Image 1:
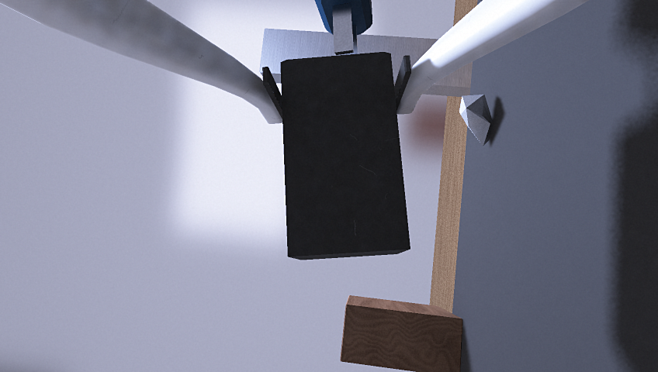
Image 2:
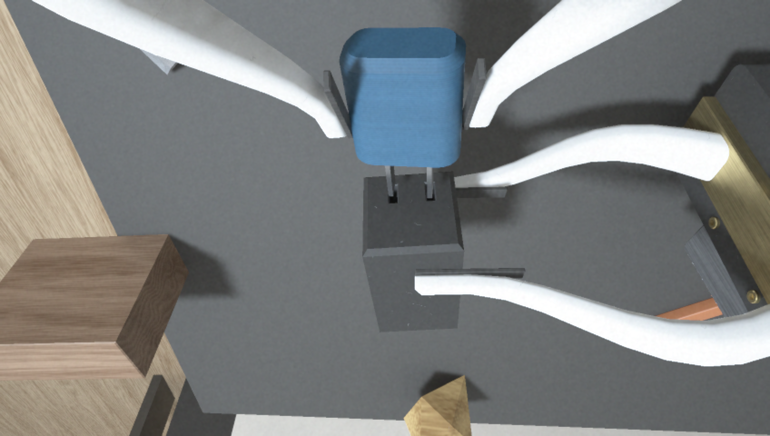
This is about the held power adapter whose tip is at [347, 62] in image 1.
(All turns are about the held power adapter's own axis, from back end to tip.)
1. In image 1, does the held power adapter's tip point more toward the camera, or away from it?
toward
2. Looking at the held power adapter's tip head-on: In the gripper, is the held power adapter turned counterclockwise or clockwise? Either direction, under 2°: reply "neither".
counterclockwise
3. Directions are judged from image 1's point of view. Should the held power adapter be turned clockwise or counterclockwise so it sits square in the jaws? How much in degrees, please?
clockwise, 9°
